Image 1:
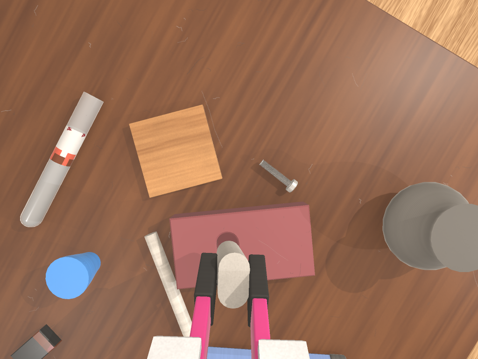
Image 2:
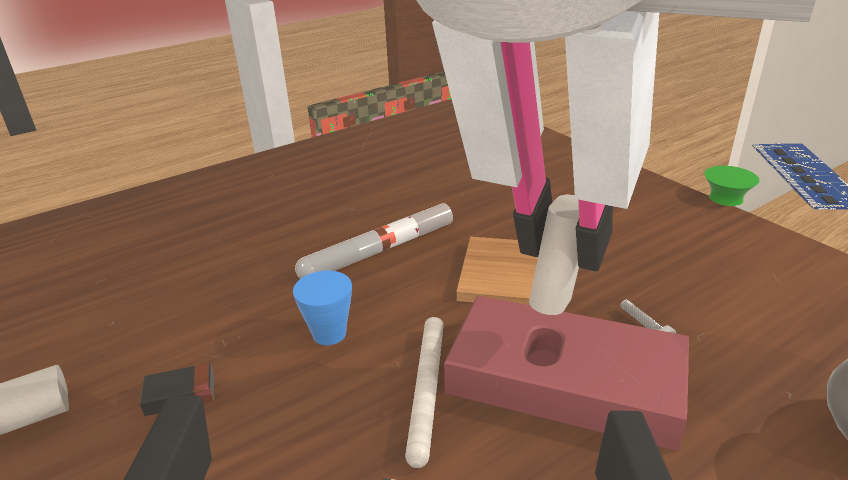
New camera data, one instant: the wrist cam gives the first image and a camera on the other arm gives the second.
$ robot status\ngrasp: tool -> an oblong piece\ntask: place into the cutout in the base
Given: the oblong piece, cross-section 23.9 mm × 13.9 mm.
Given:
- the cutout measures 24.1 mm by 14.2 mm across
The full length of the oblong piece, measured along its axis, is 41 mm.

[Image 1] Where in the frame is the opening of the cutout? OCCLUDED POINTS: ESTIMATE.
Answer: (227, 251)
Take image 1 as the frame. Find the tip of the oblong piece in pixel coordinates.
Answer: (228, 261)
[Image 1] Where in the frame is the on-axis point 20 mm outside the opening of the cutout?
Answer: (226, 261)
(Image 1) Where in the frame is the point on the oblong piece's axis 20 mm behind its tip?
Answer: (230, 269)
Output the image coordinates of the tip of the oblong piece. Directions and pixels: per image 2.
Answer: (550, 299)
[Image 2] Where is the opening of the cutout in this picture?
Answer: (543, 344)
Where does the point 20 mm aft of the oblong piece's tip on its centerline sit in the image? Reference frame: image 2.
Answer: (560, 255)
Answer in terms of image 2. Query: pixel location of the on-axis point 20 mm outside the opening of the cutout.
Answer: (547, 307)
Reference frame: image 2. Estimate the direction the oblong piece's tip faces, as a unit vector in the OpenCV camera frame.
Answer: [-0.09, 0.89, 0.46]
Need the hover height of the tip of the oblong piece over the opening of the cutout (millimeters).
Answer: 23.4 mm
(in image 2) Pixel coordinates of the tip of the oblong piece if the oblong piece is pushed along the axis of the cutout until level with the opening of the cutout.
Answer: (546, 343)
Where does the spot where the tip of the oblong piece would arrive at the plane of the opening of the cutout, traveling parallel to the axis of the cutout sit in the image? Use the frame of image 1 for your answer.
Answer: (229, 249)
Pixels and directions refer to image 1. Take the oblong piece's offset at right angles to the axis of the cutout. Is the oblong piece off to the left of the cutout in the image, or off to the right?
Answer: It's off to the right.
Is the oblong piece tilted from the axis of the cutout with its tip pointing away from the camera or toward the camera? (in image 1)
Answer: Away
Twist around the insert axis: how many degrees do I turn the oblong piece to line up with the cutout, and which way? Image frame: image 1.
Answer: 8°, counterclockwise
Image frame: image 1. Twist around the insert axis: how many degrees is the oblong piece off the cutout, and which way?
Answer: 8°, clockwise
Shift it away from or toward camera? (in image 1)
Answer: Away
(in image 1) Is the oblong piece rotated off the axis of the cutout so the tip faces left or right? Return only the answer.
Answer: Left
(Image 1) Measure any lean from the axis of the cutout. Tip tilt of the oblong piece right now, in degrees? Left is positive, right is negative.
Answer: +4°
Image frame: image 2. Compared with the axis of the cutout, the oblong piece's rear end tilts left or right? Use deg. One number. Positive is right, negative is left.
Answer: 6
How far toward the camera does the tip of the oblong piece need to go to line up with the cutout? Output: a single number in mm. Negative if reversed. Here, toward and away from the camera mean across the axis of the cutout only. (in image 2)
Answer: 0.8
